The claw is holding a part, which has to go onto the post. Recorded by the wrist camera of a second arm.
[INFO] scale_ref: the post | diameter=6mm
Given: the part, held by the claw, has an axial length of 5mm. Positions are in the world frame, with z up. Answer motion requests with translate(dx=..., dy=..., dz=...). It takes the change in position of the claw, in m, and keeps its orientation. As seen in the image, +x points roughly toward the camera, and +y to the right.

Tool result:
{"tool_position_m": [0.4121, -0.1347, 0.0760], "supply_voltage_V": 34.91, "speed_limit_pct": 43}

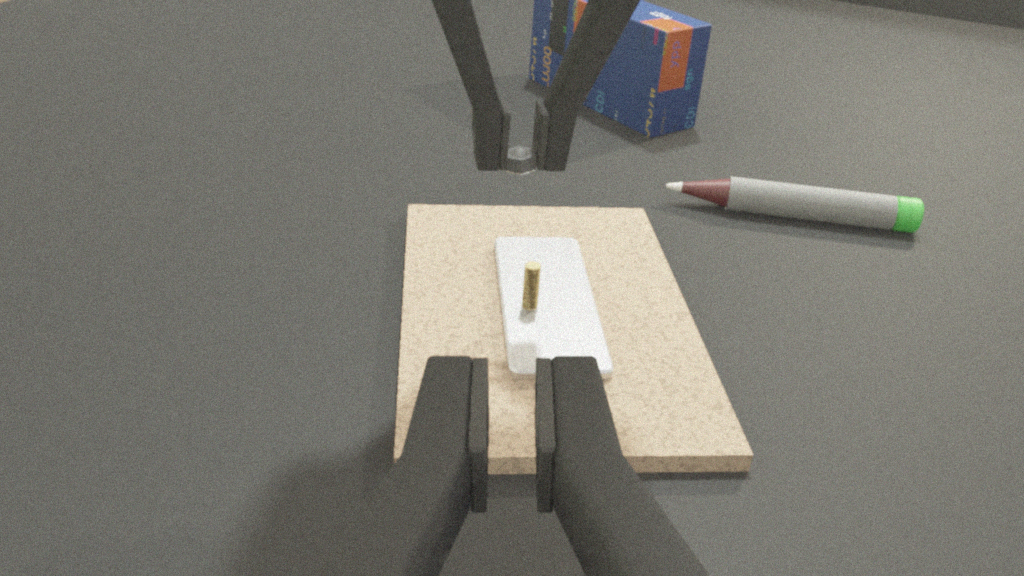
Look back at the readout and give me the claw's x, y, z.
[0.4121, -0.1347, 0.0760]
